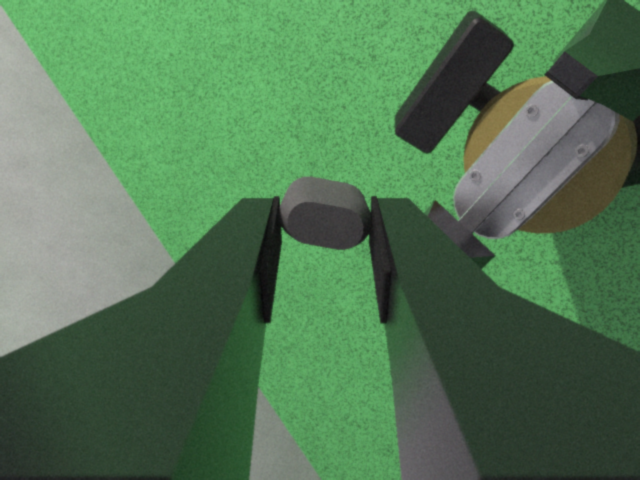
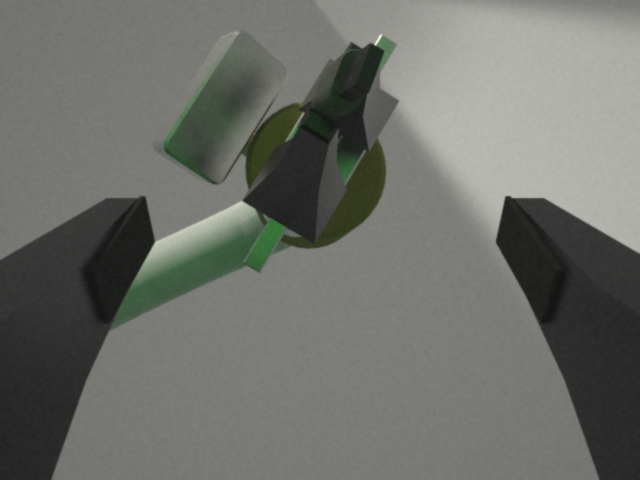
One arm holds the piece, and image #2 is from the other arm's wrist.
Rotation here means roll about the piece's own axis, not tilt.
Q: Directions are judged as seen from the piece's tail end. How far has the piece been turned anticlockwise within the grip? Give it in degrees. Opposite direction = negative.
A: -11
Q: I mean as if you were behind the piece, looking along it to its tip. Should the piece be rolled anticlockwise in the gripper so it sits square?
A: Yes
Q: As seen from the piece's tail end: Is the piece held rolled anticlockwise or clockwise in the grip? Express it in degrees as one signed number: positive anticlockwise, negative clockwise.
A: -11
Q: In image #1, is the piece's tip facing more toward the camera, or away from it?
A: Away
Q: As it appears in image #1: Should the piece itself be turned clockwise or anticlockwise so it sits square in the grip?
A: Anticlockwise
